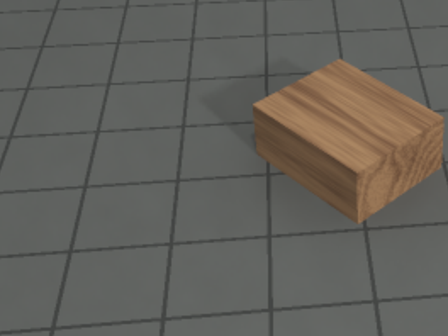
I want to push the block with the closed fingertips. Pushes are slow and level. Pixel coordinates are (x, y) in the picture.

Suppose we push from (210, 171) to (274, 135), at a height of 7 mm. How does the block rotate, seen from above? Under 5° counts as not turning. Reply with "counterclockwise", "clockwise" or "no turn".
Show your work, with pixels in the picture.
In the picture, it goes mostly right.
The center of mass is at (348, 136). Projected to the push's height, it's at (348, 148).
The push's line passes above the center of mass.
Pushing right, above the center of mass, turns it clockwise.
Answer: clockwise
